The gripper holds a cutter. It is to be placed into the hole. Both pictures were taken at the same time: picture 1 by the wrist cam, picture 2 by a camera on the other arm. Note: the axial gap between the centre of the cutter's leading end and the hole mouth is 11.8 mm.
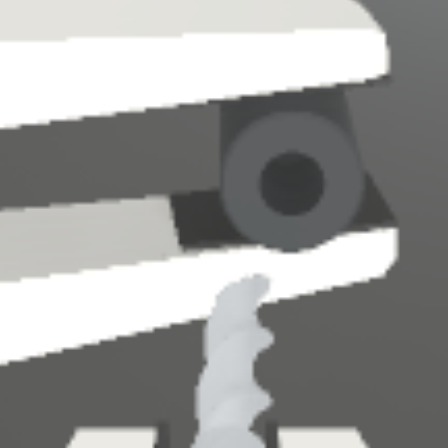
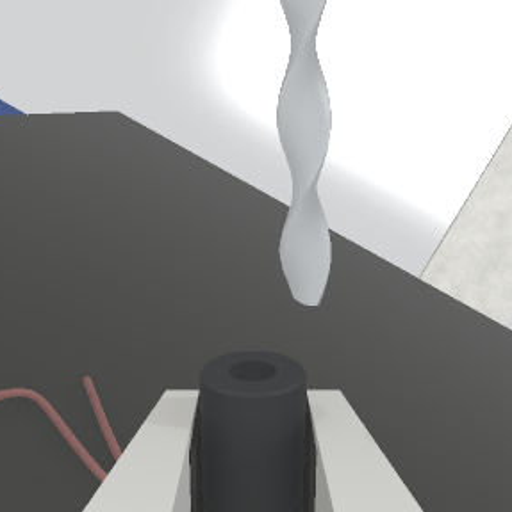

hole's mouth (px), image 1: (292, 184)
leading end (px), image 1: (242, 292)
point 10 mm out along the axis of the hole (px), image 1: (296, 216)
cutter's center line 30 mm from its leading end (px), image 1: (233, 413)
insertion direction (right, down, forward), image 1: [0.01, -0.44, 0.90]
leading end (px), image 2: (305, 297)
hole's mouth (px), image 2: (252, 370)
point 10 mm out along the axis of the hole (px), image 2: (252, 296)
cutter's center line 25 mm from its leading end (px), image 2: (303, 68)
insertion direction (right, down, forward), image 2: [0.00, 0.90, 0.43]
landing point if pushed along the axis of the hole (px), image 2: (303, 388)
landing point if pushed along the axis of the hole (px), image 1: (241, 250)
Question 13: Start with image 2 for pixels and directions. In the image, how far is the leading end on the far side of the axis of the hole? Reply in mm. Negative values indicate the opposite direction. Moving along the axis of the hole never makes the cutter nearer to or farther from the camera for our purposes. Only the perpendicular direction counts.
-5.1
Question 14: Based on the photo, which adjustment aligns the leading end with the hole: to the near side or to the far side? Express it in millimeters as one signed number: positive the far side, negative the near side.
5.1
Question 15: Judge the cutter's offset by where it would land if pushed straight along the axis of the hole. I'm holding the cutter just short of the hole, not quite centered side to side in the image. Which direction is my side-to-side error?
Rightward.
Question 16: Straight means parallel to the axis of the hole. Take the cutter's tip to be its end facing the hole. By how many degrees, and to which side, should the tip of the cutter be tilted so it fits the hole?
2° to the left
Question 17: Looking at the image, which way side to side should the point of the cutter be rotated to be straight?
Left
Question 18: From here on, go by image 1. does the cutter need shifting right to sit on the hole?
yes
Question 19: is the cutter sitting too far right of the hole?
no
